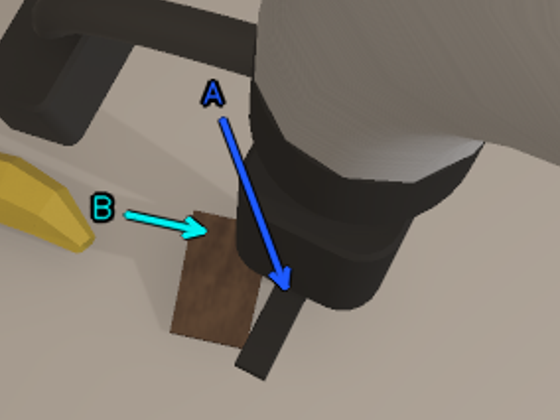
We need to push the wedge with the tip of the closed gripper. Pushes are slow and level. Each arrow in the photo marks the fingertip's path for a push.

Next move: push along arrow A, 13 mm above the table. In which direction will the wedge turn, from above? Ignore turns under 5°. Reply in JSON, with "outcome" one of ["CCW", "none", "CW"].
{"outcome": "CW"}
